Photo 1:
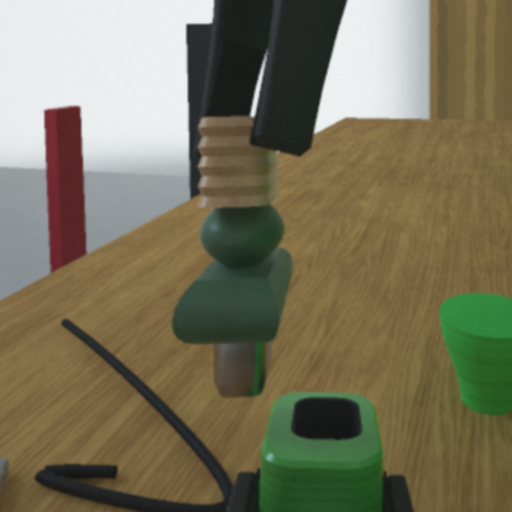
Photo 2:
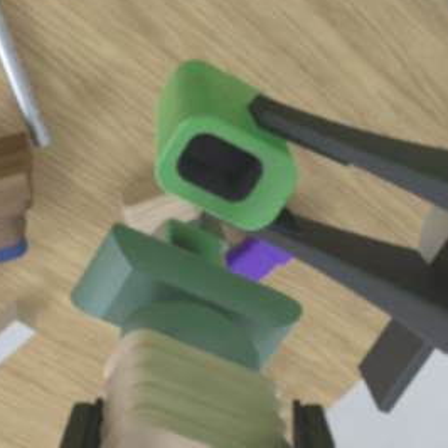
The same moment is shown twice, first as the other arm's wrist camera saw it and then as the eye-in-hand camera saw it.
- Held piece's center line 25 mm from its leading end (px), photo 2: [188, 309]
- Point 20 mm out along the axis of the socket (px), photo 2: [226, 207]
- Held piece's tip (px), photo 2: [184, 240]
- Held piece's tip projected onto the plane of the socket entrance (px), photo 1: [242, 414]

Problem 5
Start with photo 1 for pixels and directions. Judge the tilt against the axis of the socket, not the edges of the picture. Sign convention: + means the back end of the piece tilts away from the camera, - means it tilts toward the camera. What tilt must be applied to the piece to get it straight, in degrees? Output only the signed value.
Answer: +2

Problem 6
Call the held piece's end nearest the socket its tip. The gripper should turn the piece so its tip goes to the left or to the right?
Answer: So the tip goes to the left.

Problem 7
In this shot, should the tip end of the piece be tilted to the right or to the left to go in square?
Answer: It should be tilted to the left.

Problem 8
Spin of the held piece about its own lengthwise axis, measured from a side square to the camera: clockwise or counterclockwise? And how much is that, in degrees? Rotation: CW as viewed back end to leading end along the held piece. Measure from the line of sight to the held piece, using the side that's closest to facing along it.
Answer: 8° clockwise
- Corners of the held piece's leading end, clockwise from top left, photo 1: [228, 370], [268, 369], [261, 396], [217, 398]
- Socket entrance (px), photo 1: [326, 416]
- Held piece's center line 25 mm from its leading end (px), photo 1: [243, 280]
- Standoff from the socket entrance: 7 mm
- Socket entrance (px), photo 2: [220, 168]

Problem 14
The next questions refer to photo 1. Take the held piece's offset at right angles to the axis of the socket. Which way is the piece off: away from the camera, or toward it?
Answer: away
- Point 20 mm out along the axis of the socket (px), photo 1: [328, 332]

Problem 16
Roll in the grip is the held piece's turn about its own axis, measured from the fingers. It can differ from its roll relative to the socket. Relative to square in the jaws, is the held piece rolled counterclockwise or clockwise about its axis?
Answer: Clockwise

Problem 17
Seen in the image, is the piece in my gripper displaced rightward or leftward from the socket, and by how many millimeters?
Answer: Leftward, 21 mm
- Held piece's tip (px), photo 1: [244, 382]
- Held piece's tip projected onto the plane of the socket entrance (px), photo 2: [183, 224]

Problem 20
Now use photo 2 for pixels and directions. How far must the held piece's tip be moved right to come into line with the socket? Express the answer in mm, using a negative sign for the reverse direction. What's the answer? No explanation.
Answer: 12

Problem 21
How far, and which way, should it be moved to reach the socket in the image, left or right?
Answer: 12 mm right
